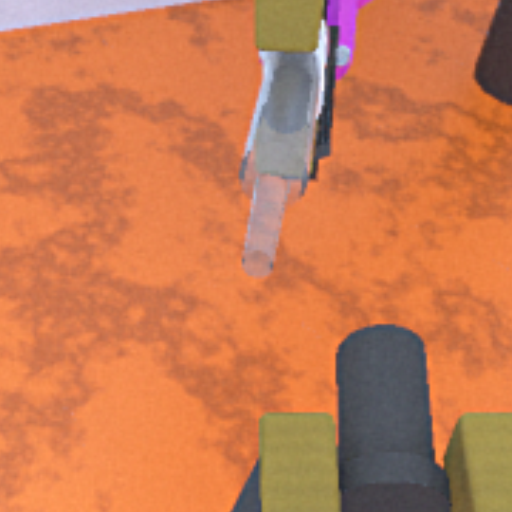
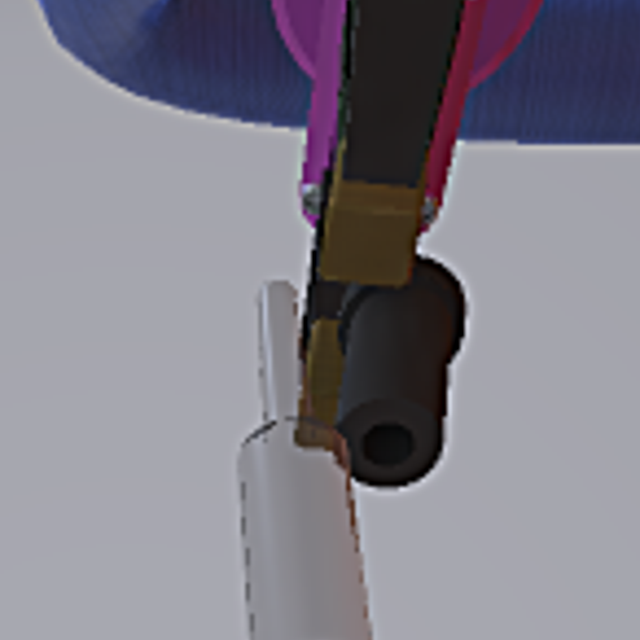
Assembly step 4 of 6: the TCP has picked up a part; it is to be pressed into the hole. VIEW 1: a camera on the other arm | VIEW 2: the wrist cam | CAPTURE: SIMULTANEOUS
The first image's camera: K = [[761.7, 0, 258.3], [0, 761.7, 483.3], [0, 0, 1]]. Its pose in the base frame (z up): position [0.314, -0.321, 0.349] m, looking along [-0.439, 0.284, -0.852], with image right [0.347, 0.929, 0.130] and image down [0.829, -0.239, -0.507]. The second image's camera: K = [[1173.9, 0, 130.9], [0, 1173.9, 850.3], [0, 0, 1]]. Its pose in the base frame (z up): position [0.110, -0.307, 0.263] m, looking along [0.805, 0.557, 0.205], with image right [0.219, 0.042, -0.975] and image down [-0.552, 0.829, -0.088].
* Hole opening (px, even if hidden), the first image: (380, 354)
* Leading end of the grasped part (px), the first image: (257, 264)
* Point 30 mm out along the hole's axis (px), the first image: (373, 216)
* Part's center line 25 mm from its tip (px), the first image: (274, 174)
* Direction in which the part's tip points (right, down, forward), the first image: [-0.10, 0.74, -0.67]
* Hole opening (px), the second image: (387, 444)
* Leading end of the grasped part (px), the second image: (276, 297)
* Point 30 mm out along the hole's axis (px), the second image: (366, 629)
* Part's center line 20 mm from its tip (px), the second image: (289, 429)
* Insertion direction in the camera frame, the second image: [0.19, -0.83, 0.52]
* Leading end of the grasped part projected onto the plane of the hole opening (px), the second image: (278, 287)
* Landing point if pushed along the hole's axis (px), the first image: (256, 273)

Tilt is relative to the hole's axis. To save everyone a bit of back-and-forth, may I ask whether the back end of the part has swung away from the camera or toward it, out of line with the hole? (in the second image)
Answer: Away

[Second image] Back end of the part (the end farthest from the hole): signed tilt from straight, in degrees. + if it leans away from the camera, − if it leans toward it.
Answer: 4°

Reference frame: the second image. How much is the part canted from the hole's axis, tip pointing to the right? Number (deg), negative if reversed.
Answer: -11

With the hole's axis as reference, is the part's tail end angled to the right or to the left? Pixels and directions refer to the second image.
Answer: Right

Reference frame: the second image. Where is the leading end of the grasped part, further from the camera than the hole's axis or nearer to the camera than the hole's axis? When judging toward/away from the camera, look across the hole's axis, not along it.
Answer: Nearer

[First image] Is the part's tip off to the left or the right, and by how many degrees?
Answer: The left, 3°

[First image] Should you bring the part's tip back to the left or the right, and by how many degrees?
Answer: The right, 3°

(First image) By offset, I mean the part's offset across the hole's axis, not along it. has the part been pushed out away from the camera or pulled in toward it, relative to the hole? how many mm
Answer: pulled in toward the camera, 16 mm

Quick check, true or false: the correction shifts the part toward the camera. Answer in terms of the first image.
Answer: False
